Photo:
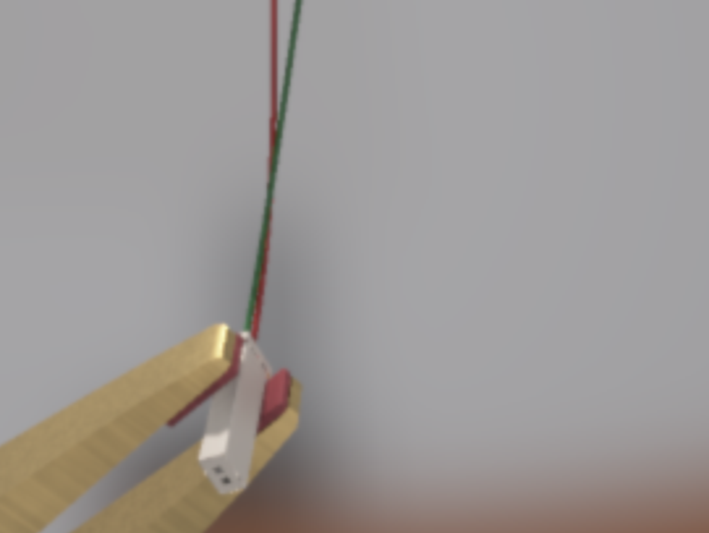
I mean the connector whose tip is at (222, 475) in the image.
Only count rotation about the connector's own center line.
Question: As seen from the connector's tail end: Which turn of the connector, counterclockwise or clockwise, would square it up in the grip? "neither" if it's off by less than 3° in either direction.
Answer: clockwise
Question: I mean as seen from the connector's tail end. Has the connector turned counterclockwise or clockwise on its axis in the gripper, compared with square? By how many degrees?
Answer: counterclockwise, 21°
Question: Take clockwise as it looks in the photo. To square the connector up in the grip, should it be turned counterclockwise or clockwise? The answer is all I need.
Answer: counterclockwise
